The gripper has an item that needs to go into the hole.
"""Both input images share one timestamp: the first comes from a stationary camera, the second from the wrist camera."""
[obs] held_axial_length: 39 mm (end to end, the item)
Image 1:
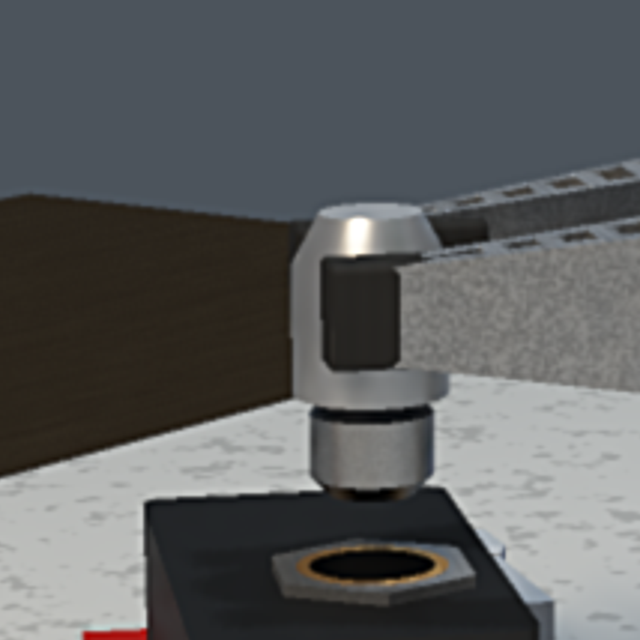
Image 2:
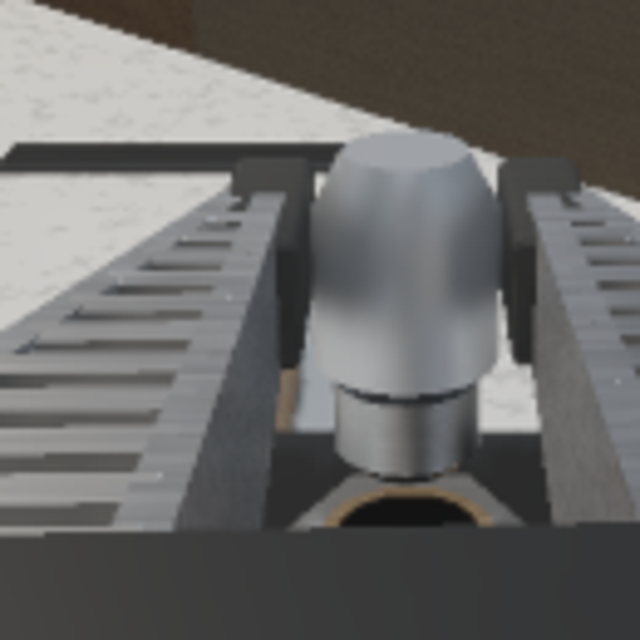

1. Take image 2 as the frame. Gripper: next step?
It's lined up and straight, so slide it straight in.
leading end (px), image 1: [371, 492]
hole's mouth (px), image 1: [372, 565]
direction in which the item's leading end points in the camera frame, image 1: [0.04, 0.94, 0.34]
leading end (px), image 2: [407, 457]
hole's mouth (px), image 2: [408, 532]
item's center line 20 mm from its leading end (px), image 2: [407, 304]
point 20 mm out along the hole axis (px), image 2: [407, 386]
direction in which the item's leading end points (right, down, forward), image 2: [-0.02, 0.94, 0.34]
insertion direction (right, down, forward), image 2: [-0.02, 0.94, 0.34]
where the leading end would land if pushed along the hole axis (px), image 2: [408, 532]
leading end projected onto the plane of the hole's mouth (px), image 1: [372, 565]
